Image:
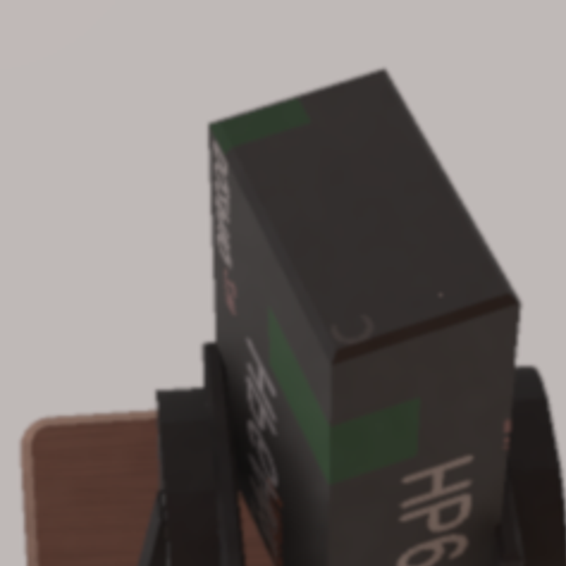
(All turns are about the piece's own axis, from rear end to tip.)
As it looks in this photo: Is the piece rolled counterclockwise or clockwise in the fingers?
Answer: counterclockwise
